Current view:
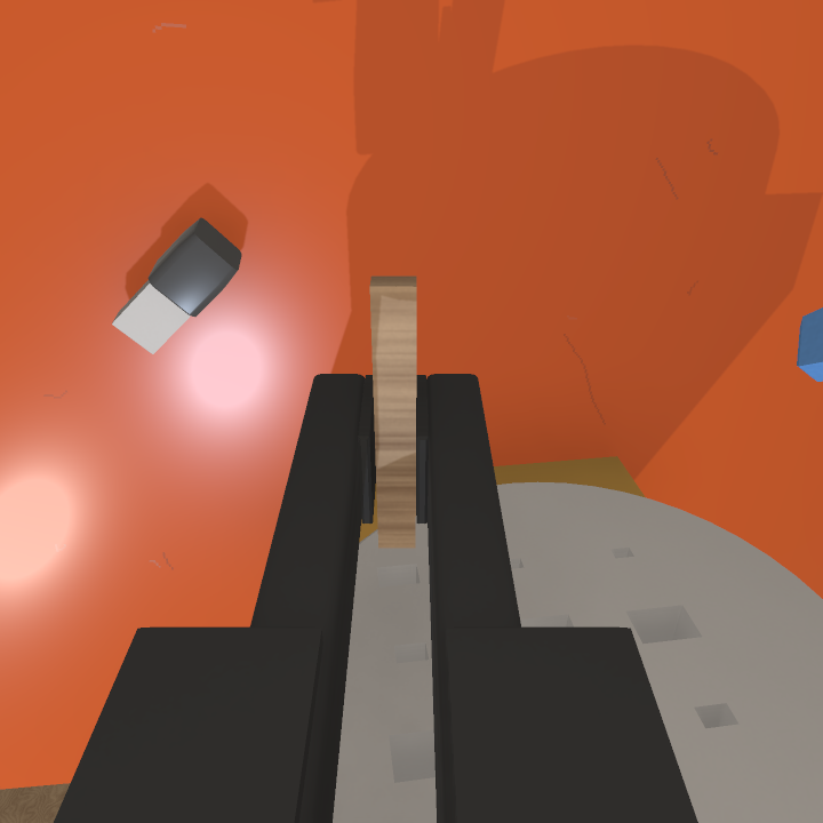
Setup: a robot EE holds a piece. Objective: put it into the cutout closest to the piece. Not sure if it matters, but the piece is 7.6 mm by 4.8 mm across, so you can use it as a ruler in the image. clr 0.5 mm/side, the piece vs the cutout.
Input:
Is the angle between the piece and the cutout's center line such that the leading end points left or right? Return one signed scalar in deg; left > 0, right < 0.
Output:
0.0
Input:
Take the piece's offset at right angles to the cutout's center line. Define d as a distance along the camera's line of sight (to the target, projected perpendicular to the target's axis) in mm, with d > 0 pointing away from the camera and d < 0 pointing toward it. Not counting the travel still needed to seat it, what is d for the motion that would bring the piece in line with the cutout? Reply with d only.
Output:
-0.7
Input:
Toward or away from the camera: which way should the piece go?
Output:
Toward the camera
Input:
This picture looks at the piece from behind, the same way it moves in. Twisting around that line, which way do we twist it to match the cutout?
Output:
Counterclockwise.
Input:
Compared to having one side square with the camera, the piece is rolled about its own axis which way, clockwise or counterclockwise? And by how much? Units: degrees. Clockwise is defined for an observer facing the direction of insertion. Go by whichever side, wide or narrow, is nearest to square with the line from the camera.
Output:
clockwise, 1.6°
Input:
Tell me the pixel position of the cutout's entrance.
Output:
(398, 575)
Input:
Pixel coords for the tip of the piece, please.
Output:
(397, 540)
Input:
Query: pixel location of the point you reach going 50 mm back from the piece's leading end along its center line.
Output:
(394, 318)
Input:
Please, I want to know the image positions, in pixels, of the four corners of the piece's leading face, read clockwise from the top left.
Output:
(379, 532), (415, 532), (415, 548), (378, 548)
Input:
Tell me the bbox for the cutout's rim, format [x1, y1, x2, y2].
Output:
[376, 563, 420, 587]
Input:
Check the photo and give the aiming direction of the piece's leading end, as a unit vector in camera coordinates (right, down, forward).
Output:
[0.00, 0.85, 0.52]
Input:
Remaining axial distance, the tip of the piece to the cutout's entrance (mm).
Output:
9.3 mm
